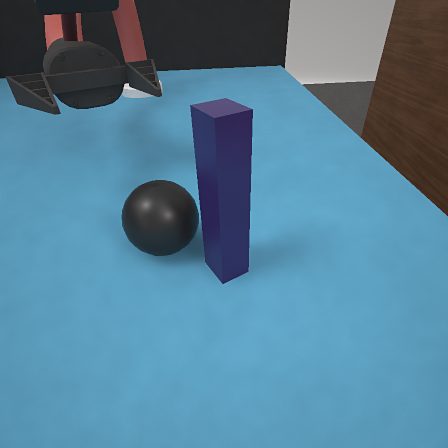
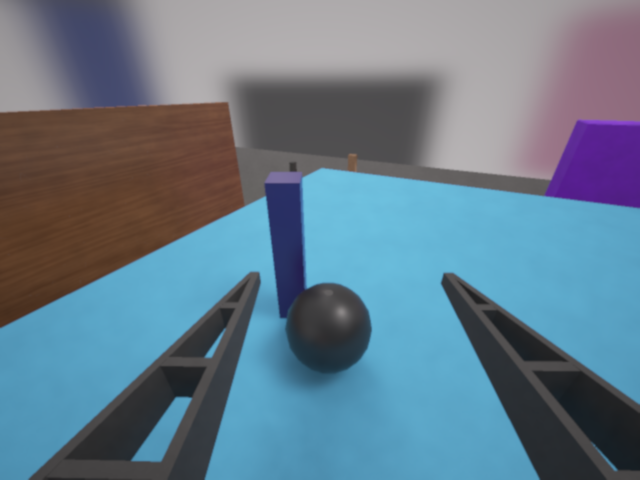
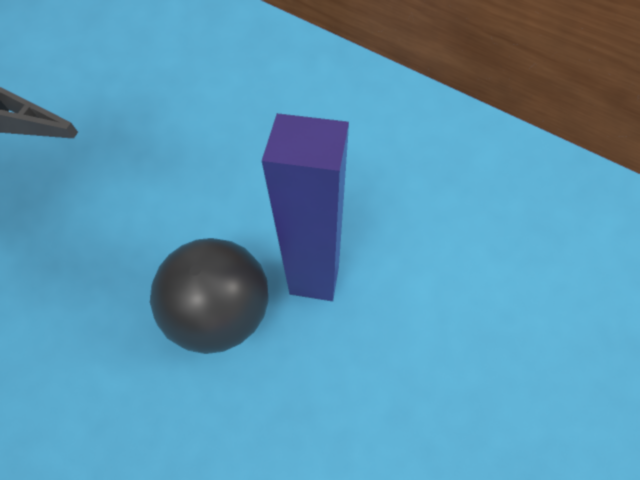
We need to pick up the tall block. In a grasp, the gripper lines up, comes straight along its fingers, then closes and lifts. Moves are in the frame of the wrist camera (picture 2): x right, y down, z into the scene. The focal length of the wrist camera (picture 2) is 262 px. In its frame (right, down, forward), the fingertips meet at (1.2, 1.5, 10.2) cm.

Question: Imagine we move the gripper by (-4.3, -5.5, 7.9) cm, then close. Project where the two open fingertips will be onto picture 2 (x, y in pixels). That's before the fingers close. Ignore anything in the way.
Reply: (225, 182) and (327, 181)

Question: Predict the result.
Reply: It's held firmly, and lifts cleanly.
